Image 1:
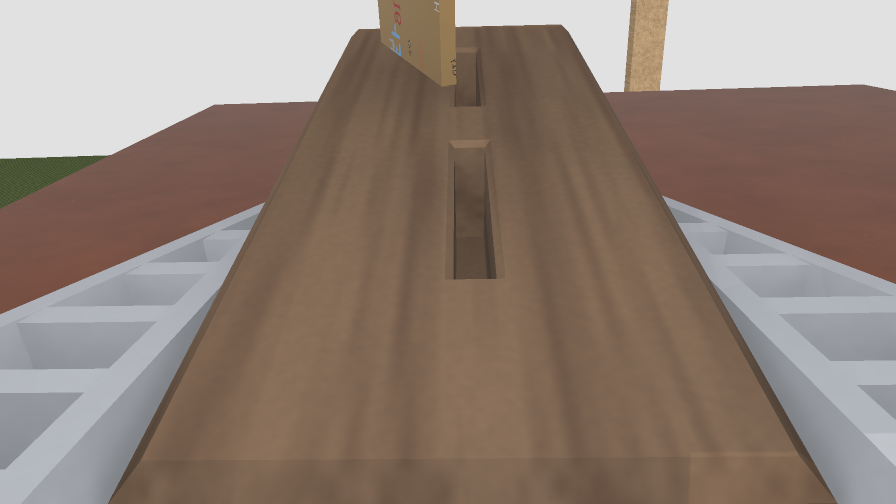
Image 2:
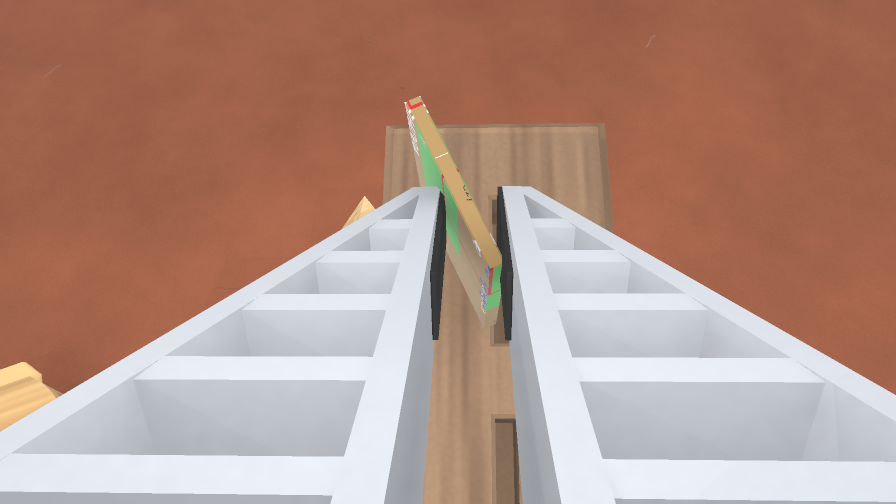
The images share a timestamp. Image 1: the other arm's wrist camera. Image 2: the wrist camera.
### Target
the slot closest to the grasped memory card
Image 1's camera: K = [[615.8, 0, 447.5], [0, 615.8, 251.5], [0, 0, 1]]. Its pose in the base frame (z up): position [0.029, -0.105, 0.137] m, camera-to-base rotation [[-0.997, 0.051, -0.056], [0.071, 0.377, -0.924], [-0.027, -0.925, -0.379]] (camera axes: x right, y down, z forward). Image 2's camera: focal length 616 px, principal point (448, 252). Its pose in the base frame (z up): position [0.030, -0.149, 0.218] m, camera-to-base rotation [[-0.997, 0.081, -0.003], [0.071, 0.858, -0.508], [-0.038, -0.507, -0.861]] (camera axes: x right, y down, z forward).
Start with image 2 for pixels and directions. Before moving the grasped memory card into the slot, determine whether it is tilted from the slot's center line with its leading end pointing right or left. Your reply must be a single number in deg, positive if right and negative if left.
0.0
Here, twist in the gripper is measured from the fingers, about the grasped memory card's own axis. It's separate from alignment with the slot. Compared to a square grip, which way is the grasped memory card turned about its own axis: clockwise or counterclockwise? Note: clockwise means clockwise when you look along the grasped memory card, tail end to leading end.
Counterclockwise
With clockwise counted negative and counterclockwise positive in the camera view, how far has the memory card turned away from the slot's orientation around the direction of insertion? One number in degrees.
+25.0°
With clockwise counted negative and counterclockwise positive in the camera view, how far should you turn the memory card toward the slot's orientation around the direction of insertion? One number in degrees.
-25.0°
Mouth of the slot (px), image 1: (466, 73)
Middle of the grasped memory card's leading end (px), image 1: (415, 62)
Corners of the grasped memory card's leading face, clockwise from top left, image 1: (381, 43), (393, 41), (456, 85), (441, 88)
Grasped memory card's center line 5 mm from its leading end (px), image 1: (413, 27)
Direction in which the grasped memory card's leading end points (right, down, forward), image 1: [0.03, 0.83, 0.56]
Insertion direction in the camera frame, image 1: [0.03, 0.83, 0.56]
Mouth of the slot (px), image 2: (503, 267)
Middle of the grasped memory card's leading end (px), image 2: (458, 261)
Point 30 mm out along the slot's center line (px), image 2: (515, 194)
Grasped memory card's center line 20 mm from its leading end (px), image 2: (455, 216)
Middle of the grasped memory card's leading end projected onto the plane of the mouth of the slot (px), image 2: (458, 264)
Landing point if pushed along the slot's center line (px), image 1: (415, 73)
